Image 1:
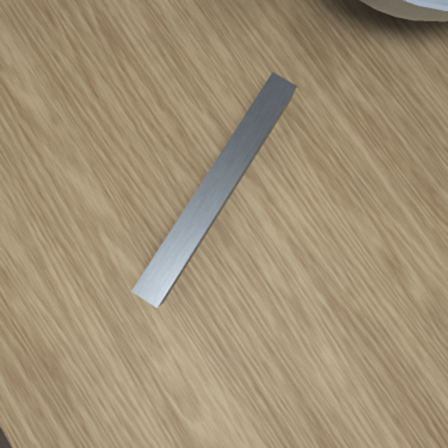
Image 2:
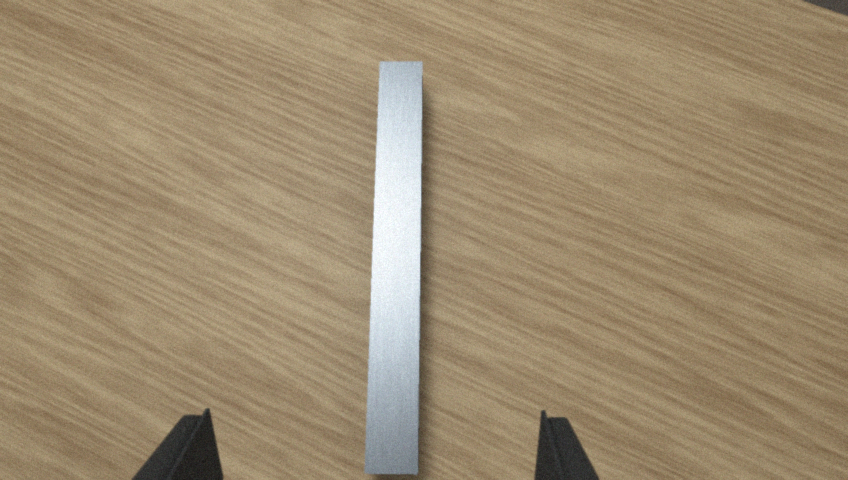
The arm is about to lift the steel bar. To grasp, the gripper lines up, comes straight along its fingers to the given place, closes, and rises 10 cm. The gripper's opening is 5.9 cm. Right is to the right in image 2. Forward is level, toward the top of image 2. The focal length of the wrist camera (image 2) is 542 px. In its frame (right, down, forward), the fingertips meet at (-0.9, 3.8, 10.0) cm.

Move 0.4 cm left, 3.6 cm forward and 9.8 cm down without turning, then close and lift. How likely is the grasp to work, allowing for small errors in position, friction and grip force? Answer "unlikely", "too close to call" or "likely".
likely
